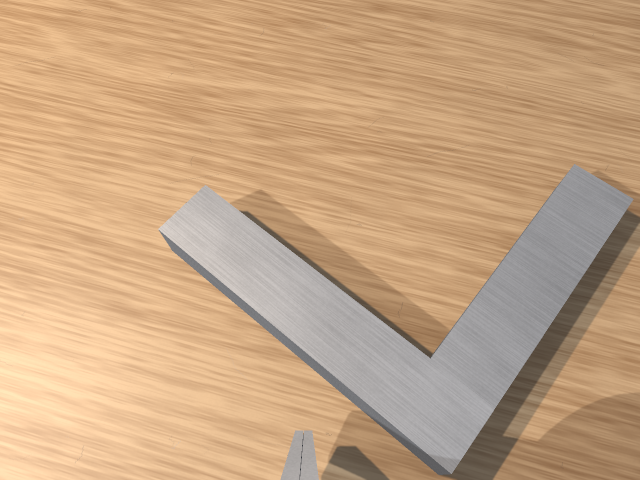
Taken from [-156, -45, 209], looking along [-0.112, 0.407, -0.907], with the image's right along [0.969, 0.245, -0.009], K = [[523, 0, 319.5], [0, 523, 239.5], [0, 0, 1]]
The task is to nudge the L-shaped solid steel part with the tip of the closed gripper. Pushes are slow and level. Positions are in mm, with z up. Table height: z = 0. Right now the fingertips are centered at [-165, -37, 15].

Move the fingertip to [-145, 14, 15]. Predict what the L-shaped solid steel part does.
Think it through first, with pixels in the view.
The push goes from [304, 450] to [390, 324].
In the view, it goes mostly up.
The center of mass is at [408, 303].
The push's line passes through the center of mass.
Pushing up, through the center of mass, slides it with almost no turn.
Answer: It slides along with almost no turn.

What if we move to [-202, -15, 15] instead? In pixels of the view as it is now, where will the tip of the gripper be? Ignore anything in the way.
[224, 362]
